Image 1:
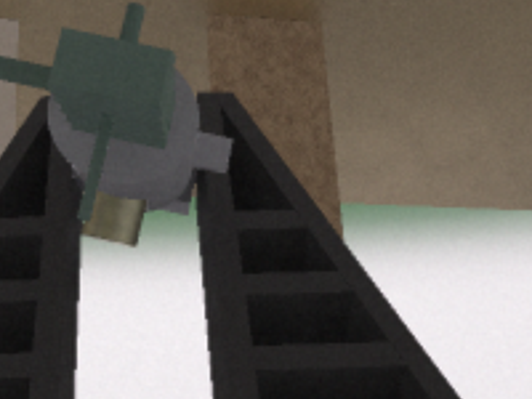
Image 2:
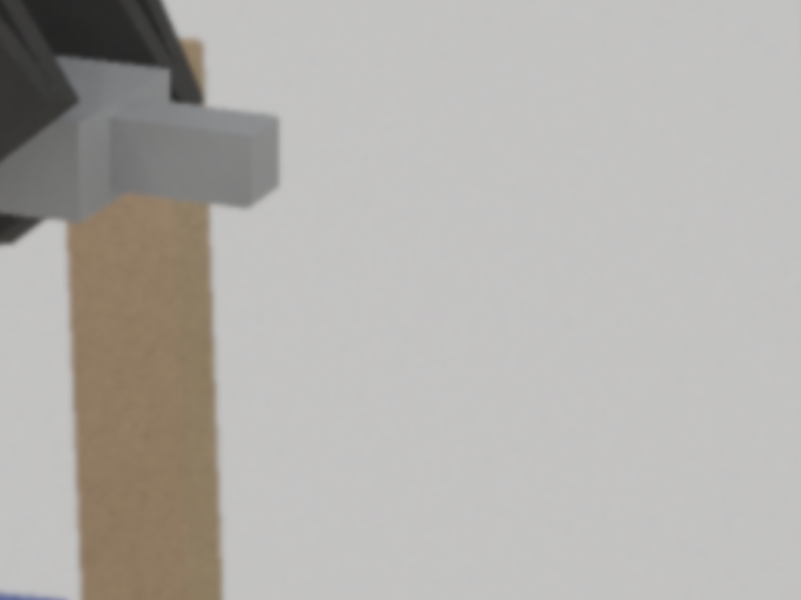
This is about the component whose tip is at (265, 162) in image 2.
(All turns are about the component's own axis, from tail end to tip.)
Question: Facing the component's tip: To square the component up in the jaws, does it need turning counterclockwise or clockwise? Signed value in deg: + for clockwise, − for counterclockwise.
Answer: 14
